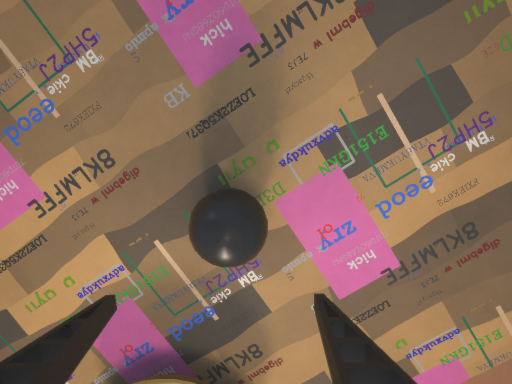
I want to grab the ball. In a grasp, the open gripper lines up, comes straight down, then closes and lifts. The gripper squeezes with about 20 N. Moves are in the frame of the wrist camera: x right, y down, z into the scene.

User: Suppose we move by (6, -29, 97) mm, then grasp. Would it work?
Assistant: No.

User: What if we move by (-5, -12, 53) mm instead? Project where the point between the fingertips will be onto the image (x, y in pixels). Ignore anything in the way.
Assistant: (217, 242)

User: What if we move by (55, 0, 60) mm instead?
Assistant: (334, 262)
